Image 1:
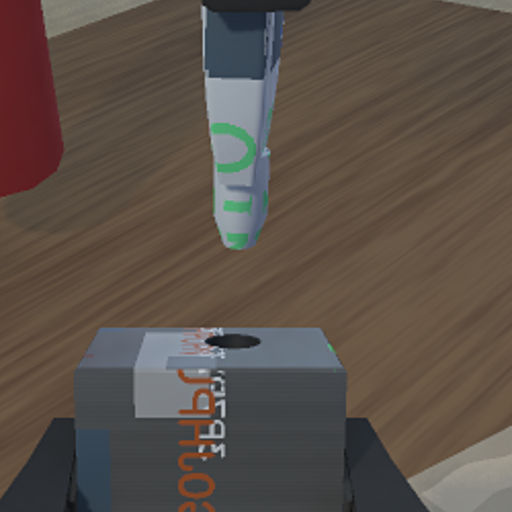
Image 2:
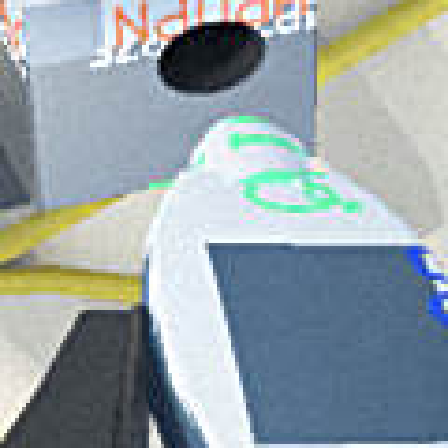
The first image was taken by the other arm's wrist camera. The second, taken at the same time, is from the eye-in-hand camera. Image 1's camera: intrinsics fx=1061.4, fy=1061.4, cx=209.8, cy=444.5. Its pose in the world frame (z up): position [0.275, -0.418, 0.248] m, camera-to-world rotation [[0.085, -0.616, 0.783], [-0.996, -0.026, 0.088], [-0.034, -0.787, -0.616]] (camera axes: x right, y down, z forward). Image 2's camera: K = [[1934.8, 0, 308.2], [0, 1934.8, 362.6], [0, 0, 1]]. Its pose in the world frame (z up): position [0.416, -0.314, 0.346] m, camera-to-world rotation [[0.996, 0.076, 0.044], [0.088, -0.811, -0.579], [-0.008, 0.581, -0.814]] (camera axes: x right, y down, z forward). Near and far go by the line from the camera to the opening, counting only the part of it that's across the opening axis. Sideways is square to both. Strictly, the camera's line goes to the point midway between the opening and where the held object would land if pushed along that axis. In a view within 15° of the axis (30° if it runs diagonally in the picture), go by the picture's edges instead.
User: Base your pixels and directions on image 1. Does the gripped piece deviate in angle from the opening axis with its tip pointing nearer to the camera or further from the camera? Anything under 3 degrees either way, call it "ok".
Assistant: further

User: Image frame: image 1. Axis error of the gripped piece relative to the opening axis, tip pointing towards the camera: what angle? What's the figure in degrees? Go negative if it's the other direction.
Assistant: -10.9

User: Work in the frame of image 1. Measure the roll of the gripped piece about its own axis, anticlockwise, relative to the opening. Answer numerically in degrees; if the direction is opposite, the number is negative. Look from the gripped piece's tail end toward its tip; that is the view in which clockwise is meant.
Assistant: -7.2

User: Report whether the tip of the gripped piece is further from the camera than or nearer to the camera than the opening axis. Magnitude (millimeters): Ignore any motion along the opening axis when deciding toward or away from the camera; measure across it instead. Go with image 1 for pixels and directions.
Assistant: nearer, 2.0 mm

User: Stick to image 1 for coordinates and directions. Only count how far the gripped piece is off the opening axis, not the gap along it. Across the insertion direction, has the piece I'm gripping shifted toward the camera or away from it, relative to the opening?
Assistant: It has shifted toward the camera.

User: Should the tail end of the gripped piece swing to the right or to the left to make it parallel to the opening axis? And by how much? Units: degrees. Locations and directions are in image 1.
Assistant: left, 1.2 degrees

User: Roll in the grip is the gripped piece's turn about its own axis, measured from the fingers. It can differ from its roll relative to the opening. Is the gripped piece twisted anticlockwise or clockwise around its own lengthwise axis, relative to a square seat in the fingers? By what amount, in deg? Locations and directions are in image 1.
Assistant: clockwise, 7.5 degrees
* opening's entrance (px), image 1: [233, 341]
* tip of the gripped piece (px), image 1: [239, 242]
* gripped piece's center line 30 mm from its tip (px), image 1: [246, 24]
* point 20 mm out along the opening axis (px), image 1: [234, 207]
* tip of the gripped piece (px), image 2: [242, 137]
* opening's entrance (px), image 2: [212, 58]
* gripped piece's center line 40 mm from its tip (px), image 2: [317, 385]
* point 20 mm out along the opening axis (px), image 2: [279, 149]
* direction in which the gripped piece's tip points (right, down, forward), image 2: [-0.18, -0.61, 0.77]
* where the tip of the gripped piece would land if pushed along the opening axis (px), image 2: [193, 68]
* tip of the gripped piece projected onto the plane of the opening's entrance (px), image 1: [239, 343]
